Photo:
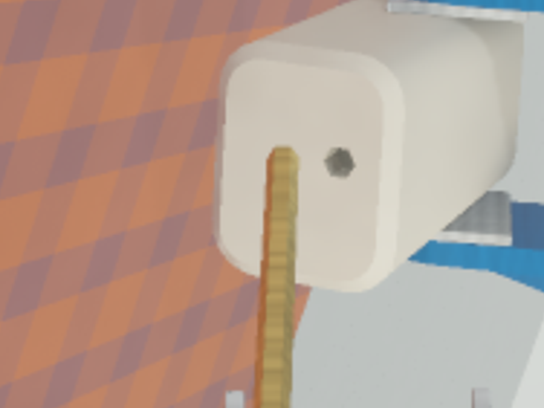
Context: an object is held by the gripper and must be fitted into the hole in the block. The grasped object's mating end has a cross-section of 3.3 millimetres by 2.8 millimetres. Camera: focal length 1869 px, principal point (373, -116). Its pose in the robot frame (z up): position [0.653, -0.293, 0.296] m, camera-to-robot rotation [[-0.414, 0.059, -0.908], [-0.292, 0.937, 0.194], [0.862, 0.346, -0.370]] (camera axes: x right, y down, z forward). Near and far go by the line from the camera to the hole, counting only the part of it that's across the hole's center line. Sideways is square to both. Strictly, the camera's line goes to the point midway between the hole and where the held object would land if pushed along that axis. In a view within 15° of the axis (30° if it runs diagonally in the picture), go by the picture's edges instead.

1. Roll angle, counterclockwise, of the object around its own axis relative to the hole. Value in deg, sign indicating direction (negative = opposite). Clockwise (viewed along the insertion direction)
0
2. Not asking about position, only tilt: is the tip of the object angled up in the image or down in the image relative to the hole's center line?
up
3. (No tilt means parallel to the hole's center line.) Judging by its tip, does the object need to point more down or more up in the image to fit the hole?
down
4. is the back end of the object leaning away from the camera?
no
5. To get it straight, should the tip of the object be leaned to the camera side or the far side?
Lean it 4° to the camera side.
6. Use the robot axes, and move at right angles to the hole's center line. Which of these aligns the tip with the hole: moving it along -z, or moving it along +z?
+z
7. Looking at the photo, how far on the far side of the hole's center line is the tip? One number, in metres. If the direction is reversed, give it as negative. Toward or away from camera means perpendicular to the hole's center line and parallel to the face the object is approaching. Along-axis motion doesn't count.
-0.0028
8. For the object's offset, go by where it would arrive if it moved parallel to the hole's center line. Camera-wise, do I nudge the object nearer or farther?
farther
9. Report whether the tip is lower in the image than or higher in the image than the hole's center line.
higher
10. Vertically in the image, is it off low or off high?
High
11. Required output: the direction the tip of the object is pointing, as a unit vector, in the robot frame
[-0.82, -0.28, -0.50]
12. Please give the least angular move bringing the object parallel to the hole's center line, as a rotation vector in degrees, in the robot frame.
[1, 26, -17]
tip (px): (283, 156)
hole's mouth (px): (339, 162)
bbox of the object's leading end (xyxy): [268, 144, 298, 167]
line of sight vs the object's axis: 37 degrees
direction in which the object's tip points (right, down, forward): [-0.01, -0.48, 0.88]
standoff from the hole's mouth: 0.0167 m
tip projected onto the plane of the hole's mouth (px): (342, 122)
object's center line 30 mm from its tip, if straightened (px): (149, 234)
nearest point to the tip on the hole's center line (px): (280, 200)
